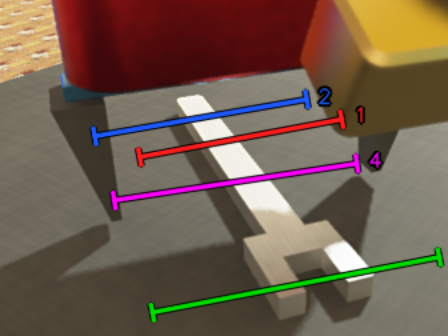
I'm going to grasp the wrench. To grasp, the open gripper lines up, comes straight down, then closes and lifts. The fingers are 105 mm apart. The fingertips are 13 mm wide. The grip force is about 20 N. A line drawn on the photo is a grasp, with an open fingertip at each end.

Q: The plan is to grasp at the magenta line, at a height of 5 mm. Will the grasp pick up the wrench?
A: Yes
